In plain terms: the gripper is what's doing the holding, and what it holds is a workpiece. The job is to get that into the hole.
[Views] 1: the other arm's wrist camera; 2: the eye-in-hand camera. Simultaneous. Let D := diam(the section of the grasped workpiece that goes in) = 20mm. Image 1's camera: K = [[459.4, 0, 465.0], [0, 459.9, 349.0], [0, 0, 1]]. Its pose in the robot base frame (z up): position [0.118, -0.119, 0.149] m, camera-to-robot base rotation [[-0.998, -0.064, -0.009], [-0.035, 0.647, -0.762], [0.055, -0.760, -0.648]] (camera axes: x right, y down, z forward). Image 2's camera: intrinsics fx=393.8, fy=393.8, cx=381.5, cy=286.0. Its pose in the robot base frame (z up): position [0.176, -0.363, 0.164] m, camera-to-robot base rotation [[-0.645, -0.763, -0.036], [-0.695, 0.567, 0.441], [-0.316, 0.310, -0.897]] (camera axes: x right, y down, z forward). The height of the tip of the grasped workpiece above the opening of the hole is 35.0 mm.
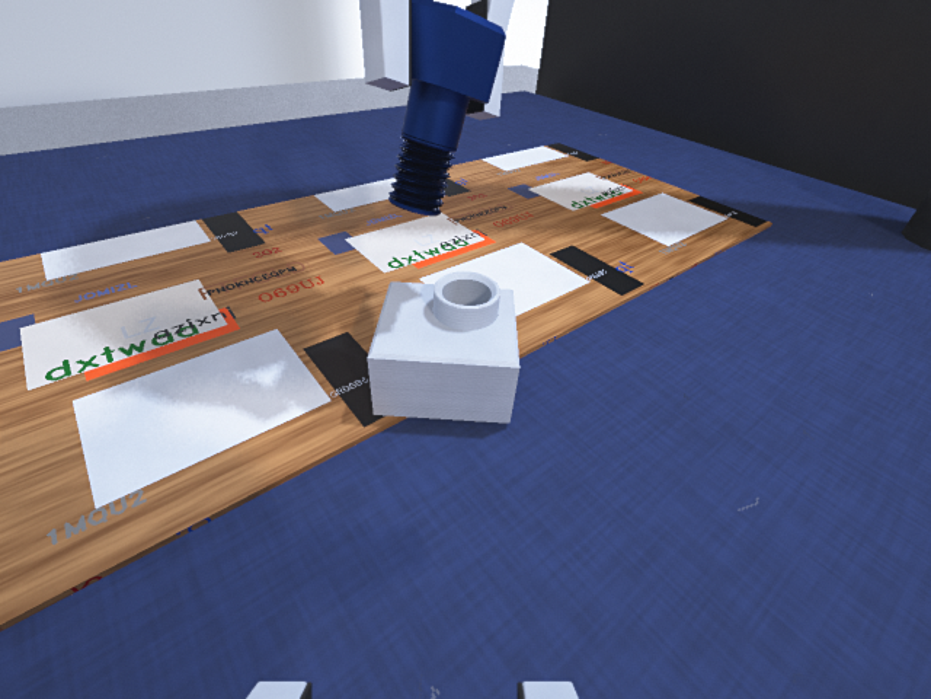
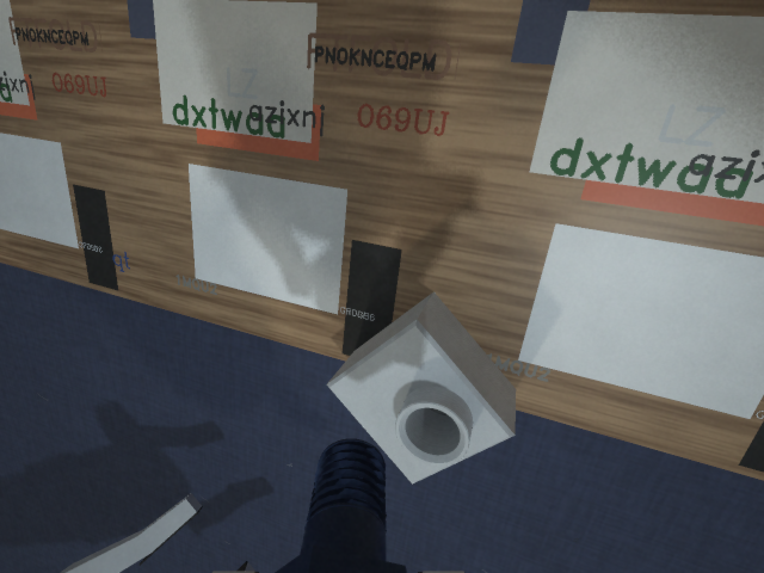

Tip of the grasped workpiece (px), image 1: [414, 207]
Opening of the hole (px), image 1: [467, 288]
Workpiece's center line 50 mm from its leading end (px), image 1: [450, 48]
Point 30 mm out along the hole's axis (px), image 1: [471, 220]
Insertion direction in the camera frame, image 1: [-0.05, 0.76, 0.65]
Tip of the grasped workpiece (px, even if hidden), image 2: [352, 464]
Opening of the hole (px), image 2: [431, 435]
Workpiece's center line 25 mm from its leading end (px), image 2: [344, 545]
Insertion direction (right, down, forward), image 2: [0.32, -0.31, 0.90]
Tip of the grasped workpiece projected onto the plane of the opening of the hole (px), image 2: [388, 397]
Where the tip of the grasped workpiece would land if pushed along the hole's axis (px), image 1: [415, 289]

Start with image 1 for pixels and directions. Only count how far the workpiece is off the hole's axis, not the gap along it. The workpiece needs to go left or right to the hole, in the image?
Right

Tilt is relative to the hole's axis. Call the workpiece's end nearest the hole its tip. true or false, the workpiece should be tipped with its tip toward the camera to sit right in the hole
false

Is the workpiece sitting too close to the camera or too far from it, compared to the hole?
Too close

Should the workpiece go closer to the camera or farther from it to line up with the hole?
Farther

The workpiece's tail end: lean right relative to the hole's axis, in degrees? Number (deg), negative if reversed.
+13

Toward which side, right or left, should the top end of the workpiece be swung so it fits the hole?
left

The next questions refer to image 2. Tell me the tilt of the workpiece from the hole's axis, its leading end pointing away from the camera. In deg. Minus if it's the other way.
+6

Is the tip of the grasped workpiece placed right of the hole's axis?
No

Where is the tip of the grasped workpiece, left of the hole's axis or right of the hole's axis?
Left

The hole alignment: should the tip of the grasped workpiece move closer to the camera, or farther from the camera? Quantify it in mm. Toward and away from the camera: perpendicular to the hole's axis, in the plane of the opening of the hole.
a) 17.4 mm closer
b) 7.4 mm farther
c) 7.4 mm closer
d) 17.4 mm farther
b

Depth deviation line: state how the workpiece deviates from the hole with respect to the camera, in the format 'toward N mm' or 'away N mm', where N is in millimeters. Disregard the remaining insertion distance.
toward 7.4 mm
